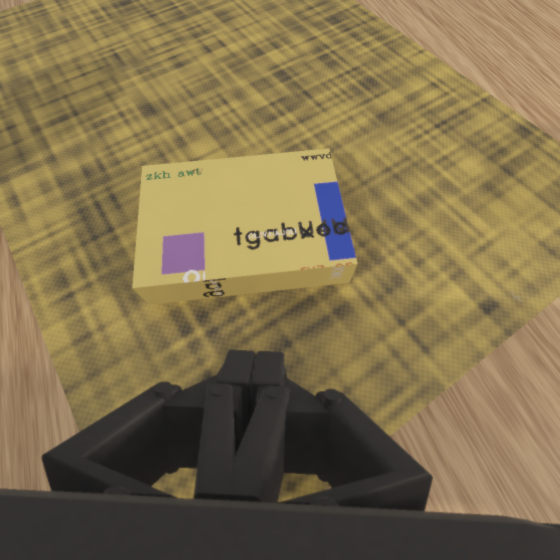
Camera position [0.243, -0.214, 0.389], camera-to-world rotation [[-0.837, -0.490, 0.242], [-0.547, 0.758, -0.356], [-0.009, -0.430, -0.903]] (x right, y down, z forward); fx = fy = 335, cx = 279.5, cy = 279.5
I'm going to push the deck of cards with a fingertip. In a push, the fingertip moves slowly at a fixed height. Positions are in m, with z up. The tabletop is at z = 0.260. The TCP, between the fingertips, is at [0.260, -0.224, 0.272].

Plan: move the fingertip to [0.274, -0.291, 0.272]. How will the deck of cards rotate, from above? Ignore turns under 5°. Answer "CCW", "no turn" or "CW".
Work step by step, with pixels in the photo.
The push goes from [256, 381] to [320, 226].
In the photo, it goes mostly up.
The center of mass is at [243, 222]. Projected to the push's height, it's at [242, 217].
The push's line passes right of the center of mass.
Pushing up, right of the center of mass, turns it counterclockwise.
Answer: CCW

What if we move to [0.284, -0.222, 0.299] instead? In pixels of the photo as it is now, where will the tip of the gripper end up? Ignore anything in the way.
[174, 325]
